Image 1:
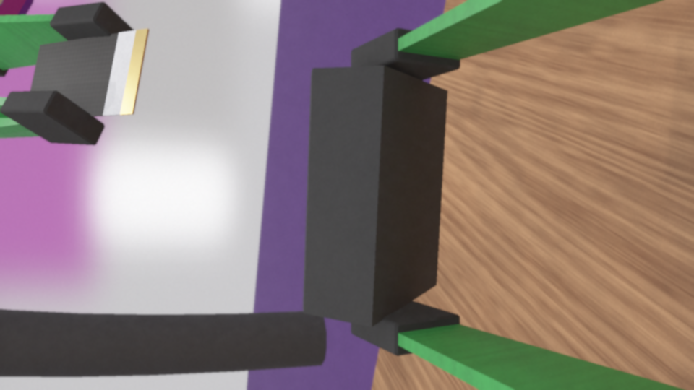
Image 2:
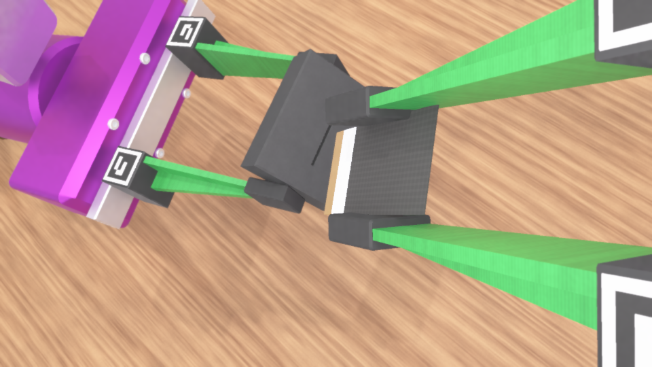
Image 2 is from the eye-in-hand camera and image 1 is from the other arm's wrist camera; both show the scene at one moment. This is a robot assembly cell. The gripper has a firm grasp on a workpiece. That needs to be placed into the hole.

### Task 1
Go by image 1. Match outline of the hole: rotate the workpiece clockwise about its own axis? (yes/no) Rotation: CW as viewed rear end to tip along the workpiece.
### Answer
Yes
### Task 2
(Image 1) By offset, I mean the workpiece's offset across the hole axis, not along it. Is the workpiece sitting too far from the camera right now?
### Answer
No
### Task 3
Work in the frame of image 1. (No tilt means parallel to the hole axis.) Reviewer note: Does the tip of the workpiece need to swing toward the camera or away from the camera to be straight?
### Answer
The tip needs to swing 1.9° toward the camera.
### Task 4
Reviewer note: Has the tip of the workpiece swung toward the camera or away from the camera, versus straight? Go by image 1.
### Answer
The tip has swung 1.9° away from the camera.
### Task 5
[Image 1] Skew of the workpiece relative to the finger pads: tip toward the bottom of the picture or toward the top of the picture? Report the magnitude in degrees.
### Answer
3.8° up
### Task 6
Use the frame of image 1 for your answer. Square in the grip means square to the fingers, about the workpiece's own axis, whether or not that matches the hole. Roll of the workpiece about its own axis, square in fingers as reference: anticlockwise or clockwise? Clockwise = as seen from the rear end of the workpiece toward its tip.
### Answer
Clockwise
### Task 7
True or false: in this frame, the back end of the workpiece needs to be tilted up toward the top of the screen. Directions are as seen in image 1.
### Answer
True
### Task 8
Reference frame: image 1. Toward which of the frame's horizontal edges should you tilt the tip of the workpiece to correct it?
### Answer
Toward the bottom edge
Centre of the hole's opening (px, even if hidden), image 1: (351,177)
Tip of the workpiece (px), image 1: (140,70)
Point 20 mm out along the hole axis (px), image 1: (279,172)
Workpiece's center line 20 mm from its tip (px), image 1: (84,76)
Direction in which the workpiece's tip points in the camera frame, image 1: [0.90, 0.02, -0.43]
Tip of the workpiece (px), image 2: (331,173)
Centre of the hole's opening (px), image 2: (324,138)
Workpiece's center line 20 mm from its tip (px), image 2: (372,167)
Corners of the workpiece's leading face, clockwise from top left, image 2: (336,133), (338,134), (326,213), (324,212)
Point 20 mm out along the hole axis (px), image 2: (352,134)
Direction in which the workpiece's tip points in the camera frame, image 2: [-0.47, 0.05, 0.88]
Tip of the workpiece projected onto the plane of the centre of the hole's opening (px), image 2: (262,174)
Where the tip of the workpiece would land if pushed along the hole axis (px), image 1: (319,63)
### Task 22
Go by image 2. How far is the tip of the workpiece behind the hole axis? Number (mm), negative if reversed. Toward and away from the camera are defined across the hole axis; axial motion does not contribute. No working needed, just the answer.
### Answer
-26
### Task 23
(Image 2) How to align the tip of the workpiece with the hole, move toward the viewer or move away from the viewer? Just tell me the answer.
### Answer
Away
